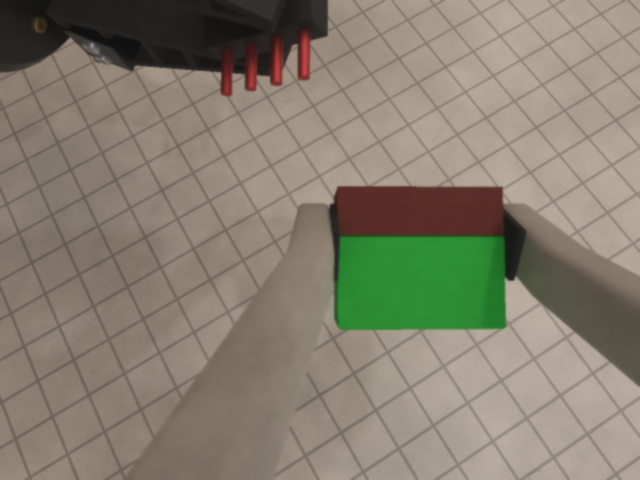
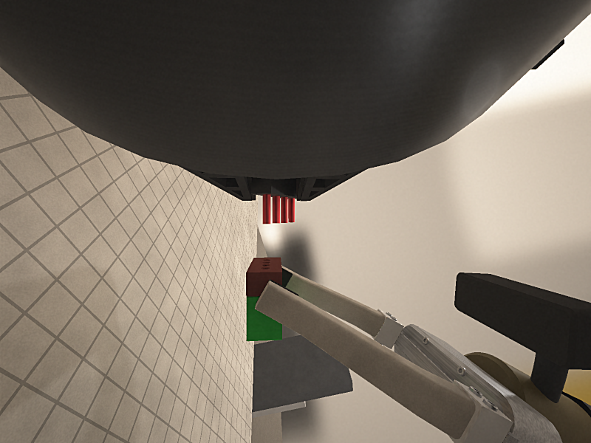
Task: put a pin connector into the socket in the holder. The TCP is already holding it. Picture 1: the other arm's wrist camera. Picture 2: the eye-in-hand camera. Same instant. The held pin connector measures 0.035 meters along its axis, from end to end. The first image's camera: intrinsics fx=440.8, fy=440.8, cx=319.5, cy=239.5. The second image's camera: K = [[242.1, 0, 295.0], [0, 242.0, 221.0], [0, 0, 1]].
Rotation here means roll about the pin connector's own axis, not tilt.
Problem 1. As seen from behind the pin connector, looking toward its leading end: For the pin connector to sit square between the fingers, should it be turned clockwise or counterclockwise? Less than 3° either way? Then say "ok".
counterclockwise
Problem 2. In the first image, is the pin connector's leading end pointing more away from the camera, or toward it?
toward
